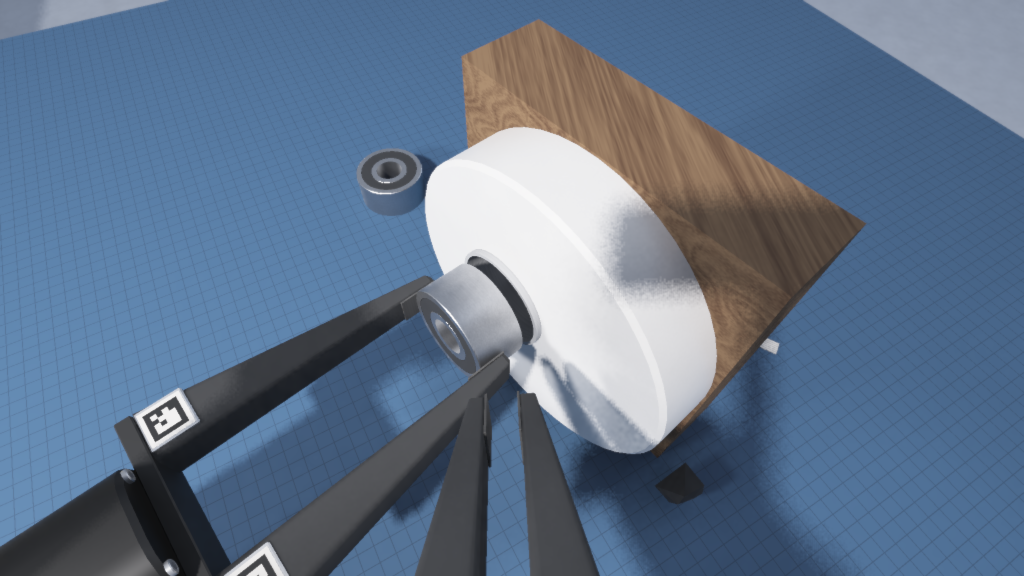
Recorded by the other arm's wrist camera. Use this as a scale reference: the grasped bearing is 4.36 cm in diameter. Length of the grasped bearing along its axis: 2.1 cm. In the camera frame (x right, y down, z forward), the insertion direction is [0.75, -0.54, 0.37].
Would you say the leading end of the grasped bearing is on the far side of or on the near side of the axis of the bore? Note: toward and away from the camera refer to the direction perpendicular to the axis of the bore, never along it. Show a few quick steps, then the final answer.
Leading end at [488, 308], bore at [498, 299]
Gap along the axis ≈ 7.5 mm
Pushed straight in, it lands at [501, 298]
Its miss has a component of 3.1 px to the near side
Scale that way ≈ 0.81 px/mm
Offset = 3.1 / 0.81 = 3.8 mm
Answer: near side
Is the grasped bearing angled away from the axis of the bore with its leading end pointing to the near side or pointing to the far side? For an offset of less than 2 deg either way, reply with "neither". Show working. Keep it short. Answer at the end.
If it were straight, the grasped bearing would be seen about 71° from end-on
It's seen about 70° from end-on
Its tail end leans 71 - 70 = 1° to the near side, so its leading end points to the far side
Answer: neither
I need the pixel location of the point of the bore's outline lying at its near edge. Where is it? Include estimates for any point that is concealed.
[514, 288]
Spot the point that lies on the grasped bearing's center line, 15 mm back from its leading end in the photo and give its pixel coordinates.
[460, 327]
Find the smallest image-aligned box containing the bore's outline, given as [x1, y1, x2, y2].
[466, 256, 533, 341]
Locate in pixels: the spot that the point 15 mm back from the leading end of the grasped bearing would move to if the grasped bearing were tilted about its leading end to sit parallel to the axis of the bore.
[460, 328]
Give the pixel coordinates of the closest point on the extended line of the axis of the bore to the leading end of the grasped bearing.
[485, 309]
